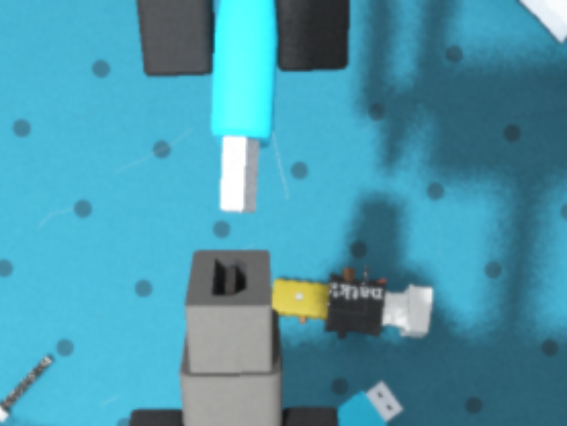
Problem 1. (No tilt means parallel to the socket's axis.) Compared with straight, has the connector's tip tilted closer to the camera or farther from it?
Closer to the camera.
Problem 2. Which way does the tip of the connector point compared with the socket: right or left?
Left
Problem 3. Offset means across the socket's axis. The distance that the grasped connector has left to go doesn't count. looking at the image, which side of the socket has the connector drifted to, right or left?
right
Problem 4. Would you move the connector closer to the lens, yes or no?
Yes
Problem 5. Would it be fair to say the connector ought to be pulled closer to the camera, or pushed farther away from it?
pulled
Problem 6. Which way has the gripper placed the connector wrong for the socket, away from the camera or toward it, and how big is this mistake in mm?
Away from the camera, 1.7 mm.
